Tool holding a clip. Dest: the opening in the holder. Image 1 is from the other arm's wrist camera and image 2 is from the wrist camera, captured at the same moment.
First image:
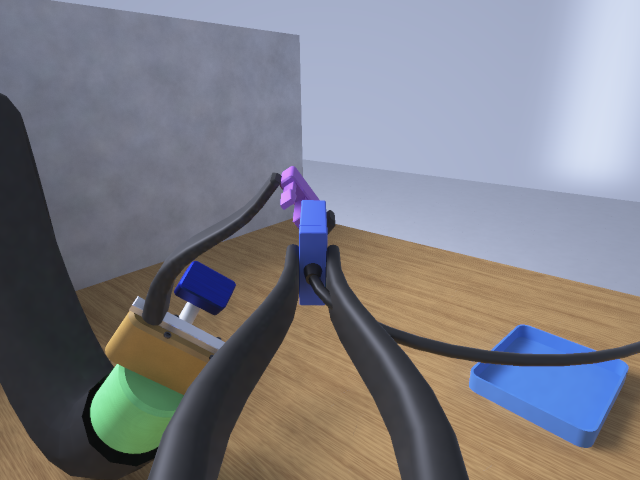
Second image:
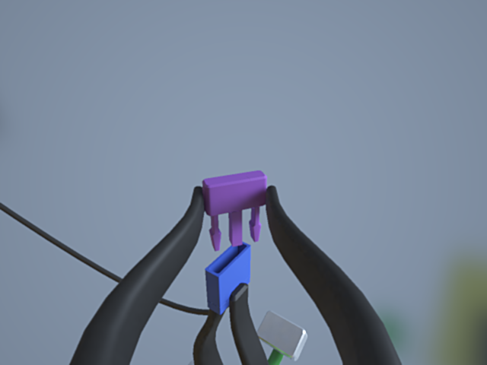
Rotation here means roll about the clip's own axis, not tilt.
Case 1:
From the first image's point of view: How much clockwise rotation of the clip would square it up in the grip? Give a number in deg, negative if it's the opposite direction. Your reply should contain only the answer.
-19
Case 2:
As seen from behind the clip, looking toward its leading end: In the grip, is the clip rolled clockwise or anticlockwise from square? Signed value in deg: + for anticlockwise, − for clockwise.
19
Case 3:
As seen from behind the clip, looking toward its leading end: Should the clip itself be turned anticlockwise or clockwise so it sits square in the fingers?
Clockwise
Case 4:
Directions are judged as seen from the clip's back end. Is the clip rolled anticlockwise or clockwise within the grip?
Anticlockwise
